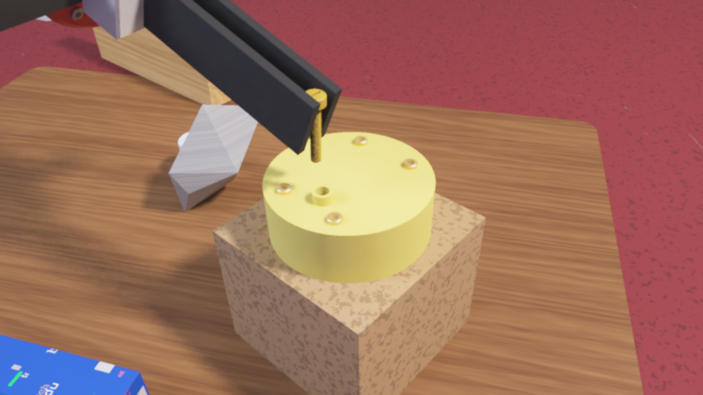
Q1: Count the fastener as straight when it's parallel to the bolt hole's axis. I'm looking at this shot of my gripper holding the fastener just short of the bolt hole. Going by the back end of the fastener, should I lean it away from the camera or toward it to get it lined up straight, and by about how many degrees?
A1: Away from the camera, 3°

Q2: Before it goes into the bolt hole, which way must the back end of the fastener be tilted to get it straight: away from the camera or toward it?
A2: The back end must be tilted 3° away from the camera.

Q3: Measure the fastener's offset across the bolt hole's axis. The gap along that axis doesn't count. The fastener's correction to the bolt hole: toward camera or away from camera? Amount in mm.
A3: Toward camera, 4.4 mm.

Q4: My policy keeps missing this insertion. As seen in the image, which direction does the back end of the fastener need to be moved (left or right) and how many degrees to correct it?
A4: Left, 2 degrees

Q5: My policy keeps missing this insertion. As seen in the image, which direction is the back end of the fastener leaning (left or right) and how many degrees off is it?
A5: Right, 2 degrees

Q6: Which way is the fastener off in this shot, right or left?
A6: It's off to the left.

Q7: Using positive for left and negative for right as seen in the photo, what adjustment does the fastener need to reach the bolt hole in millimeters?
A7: -1.5 mm
